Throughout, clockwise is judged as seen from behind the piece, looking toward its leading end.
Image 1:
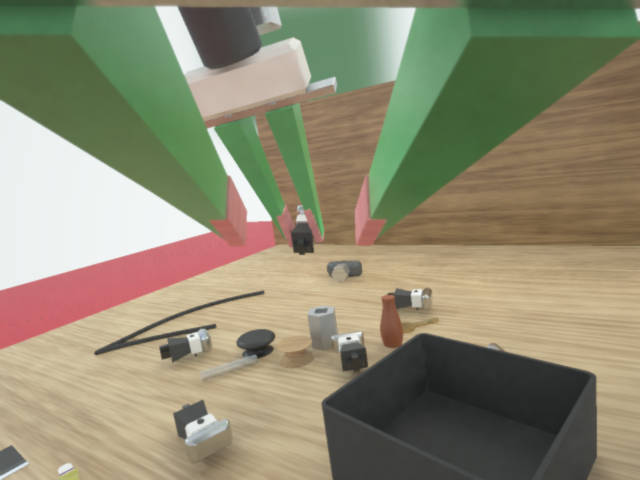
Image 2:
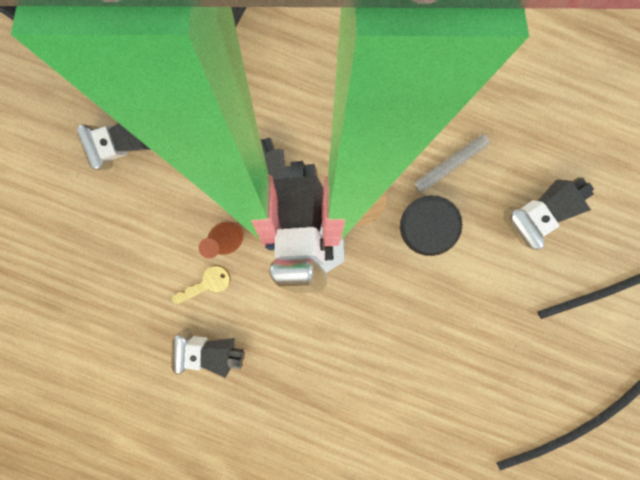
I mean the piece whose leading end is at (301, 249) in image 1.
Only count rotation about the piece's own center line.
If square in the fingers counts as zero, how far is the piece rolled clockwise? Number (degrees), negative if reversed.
-12

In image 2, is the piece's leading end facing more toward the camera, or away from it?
Away

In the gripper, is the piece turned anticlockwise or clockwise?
Anticlockwise

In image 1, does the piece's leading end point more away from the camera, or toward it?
Toward
